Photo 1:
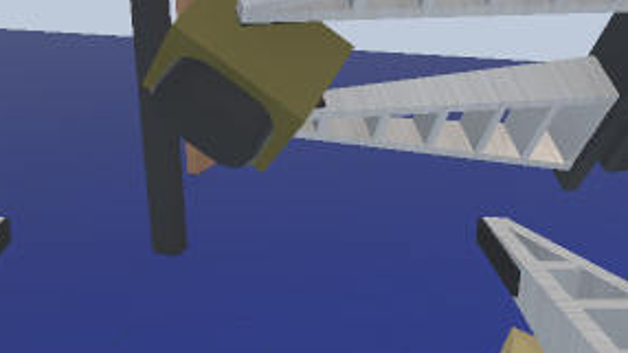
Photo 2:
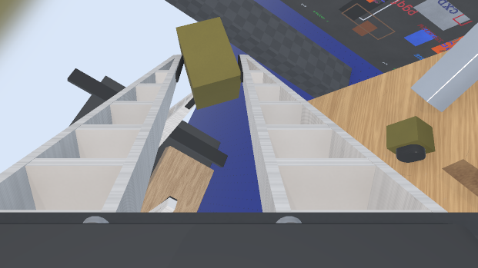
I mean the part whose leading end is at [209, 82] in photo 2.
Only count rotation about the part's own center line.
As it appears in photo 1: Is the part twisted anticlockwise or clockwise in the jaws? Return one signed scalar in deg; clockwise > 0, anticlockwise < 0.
17
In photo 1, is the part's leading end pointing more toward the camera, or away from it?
Toward
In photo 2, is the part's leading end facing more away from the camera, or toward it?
Away
